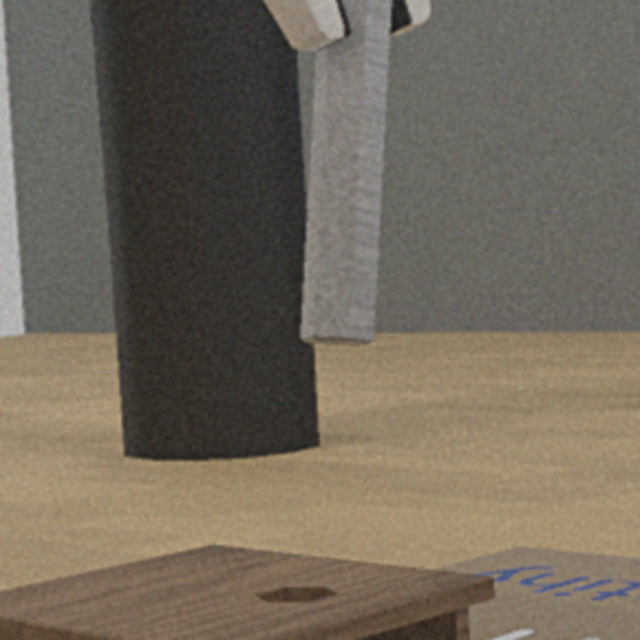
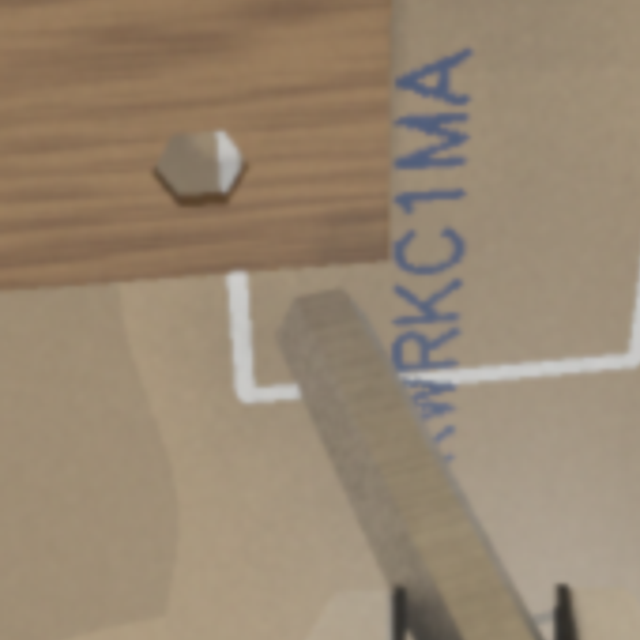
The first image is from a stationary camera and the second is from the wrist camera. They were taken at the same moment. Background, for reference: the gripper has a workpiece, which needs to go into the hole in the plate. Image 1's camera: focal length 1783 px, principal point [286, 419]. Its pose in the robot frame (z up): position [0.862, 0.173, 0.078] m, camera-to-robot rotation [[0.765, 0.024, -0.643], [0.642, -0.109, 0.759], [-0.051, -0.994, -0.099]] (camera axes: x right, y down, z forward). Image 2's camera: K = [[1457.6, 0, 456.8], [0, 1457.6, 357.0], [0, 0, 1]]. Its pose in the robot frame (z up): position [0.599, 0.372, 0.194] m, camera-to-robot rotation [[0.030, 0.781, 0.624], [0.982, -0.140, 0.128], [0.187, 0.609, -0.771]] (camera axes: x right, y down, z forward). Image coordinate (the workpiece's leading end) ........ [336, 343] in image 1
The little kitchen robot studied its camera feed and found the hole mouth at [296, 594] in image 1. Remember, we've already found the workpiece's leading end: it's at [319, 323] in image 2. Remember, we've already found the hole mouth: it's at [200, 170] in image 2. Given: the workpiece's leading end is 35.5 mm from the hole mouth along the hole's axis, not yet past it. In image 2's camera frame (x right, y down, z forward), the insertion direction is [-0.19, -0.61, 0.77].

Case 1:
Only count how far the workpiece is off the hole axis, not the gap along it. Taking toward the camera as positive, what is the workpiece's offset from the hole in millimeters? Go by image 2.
-0.7 mm
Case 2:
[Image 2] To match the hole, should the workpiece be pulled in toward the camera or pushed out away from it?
Pulled in
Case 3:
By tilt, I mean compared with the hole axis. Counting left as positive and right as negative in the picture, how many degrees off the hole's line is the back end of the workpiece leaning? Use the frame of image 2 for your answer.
-10°
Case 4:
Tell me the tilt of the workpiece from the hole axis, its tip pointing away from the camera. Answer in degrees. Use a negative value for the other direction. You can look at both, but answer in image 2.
0
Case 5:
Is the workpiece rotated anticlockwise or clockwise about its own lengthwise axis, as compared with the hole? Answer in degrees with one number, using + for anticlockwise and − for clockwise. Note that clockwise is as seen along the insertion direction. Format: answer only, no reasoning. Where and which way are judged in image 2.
2
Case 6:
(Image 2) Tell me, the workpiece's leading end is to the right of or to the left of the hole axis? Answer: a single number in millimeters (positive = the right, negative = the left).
11.4
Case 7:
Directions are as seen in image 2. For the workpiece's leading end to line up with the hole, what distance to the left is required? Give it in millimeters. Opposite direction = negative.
11.4
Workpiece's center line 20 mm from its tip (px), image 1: [344, 208]
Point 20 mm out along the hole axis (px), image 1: [289, 457]
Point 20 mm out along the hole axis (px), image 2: [209, 255]
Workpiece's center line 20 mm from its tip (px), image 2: [374, 432]
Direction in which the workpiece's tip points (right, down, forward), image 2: [-0.35, -0.57, 0.74]
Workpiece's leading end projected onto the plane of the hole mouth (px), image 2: [288, 163]
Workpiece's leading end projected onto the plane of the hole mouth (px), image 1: [348, 580]
